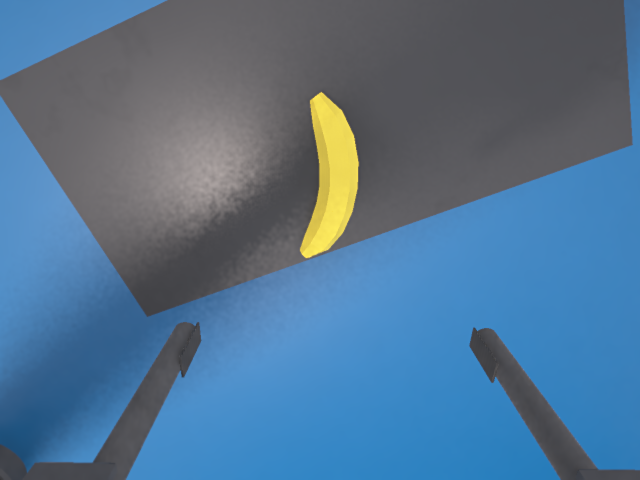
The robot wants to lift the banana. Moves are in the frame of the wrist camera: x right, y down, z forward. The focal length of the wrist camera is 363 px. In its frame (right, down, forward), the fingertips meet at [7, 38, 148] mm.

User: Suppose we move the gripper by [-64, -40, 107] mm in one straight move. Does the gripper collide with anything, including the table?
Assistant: No
